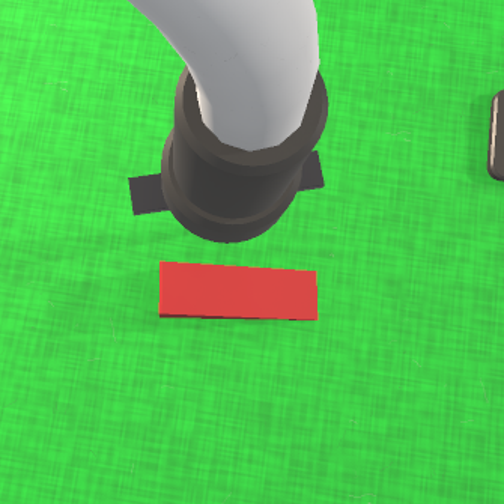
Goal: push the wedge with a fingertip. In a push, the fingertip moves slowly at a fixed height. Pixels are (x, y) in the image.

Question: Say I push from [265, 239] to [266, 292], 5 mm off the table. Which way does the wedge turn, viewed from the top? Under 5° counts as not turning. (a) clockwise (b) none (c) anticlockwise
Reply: a
